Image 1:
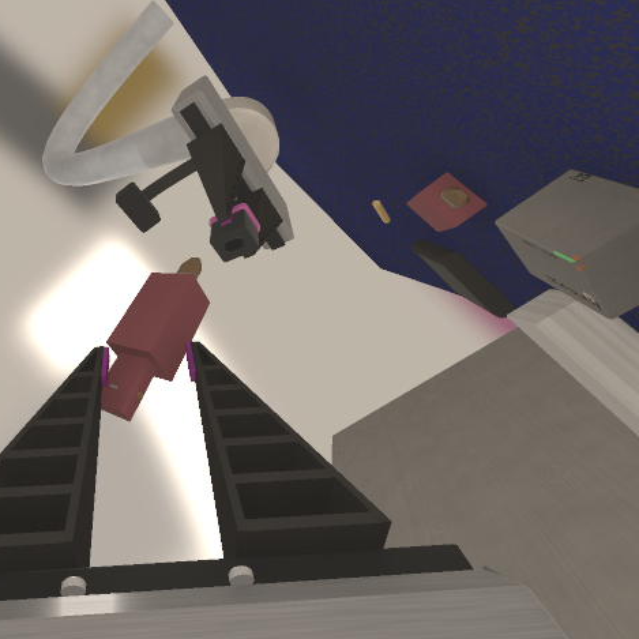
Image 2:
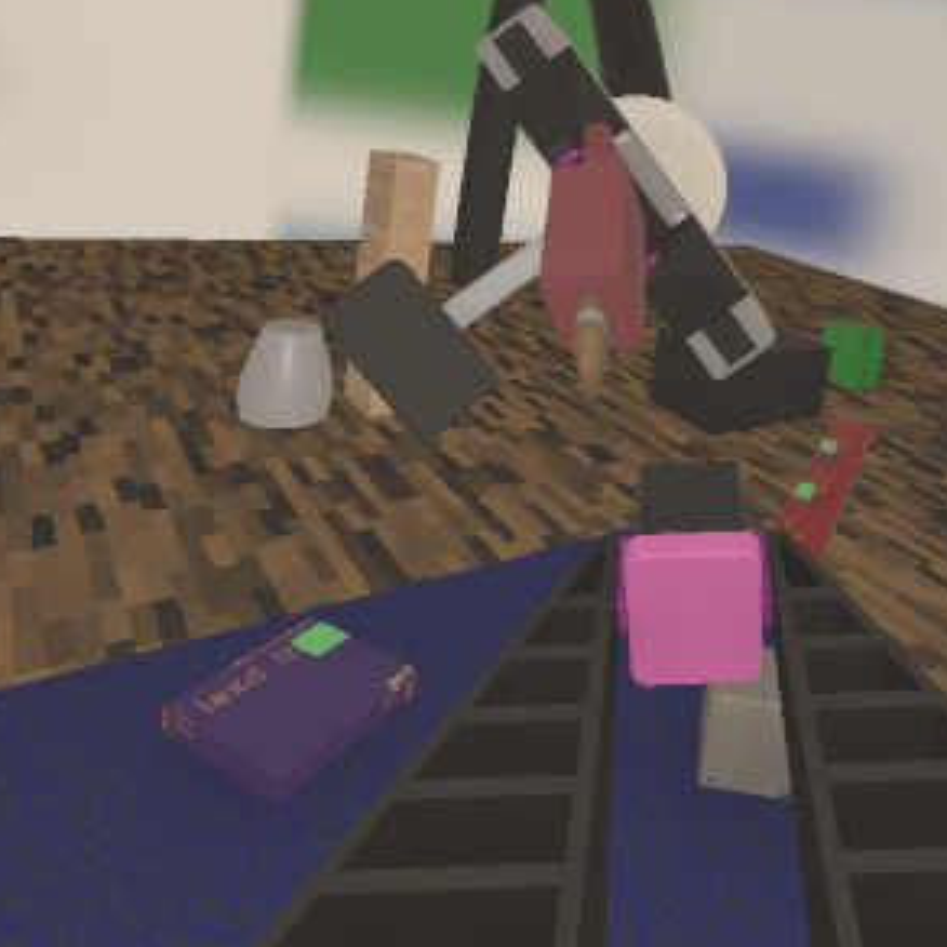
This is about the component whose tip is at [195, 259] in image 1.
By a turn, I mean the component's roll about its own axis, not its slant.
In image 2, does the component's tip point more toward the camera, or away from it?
Toward

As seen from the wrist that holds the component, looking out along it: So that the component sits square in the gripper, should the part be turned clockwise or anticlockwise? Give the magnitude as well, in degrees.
31° clockwise
